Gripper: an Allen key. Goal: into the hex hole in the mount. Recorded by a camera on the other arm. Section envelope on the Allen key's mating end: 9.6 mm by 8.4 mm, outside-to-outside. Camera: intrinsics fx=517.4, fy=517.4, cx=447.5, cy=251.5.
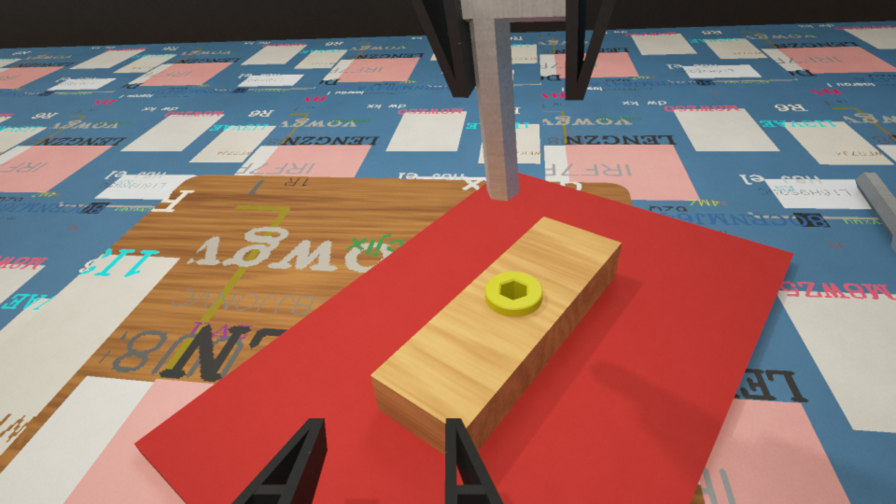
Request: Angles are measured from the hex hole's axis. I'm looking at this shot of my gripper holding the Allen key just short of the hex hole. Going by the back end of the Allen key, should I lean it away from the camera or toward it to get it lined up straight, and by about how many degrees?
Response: Away from the camera, 5.4°
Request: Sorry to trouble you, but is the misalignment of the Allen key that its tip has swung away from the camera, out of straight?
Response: Yes
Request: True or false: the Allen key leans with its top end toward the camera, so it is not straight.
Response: True
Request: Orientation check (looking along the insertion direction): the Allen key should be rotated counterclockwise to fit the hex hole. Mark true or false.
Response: False
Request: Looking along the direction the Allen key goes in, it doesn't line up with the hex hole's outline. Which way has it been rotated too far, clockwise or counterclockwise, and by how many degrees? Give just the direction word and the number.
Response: counterclockwise 18.7
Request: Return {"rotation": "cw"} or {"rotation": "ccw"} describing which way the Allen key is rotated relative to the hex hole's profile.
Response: {"rotation": "ccw"}
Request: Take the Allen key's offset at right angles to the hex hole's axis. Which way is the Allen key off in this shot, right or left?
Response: It's off to the left.
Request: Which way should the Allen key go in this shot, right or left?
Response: It should go right.
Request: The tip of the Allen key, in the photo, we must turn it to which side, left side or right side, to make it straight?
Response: left
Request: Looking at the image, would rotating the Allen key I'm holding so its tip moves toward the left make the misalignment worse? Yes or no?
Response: No
